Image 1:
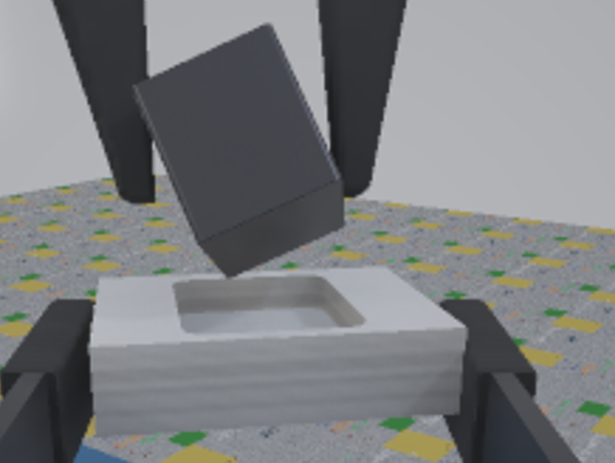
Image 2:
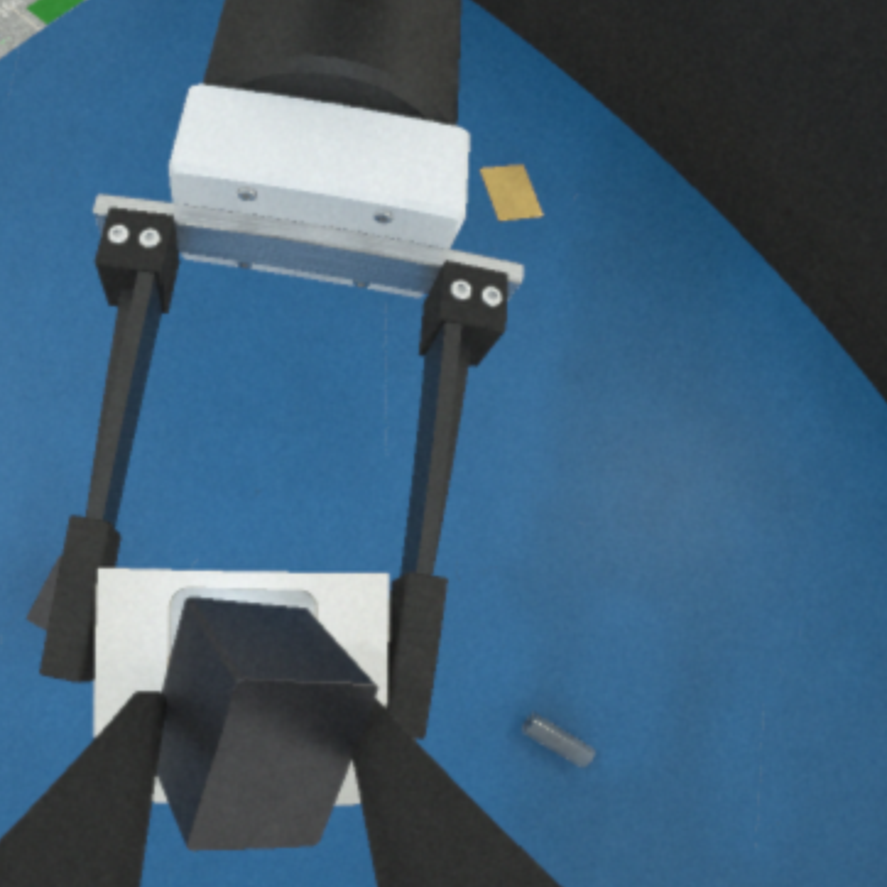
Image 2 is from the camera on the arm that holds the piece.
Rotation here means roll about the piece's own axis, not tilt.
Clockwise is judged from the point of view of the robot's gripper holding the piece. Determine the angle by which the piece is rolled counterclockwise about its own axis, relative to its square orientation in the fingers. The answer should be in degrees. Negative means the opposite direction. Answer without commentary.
-14.1

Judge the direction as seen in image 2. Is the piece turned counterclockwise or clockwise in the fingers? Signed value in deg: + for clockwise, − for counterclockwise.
14.1

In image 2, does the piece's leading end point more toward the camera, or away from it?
away

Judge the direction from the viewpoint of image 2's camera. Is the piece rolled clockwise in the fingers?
yes
